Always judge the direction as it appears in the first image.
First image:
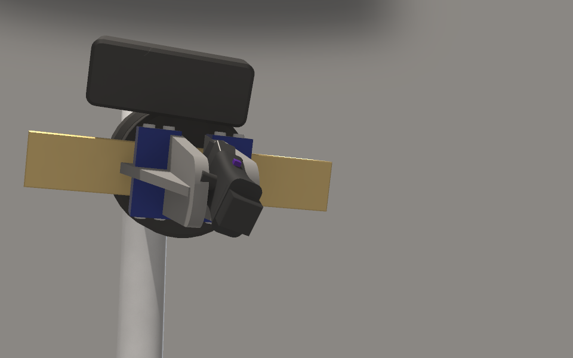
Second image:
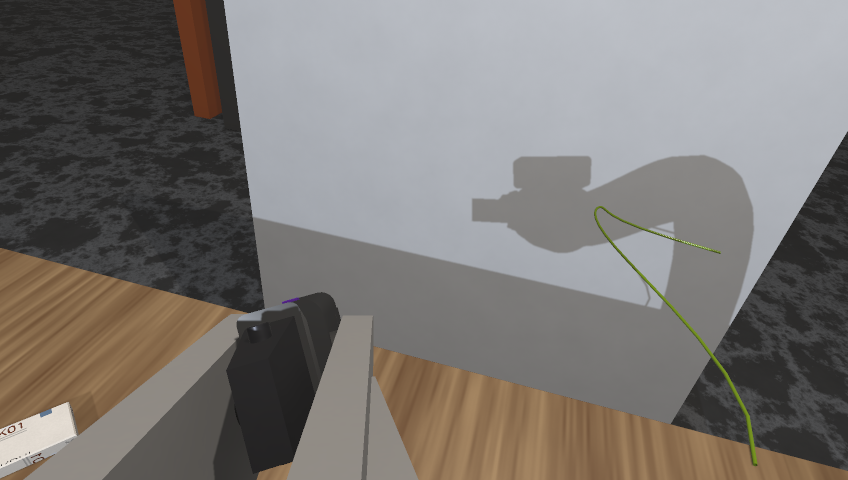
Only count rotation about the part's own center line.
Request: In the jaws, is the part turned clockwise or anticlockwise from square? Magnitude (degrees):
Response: clockwise, 17°
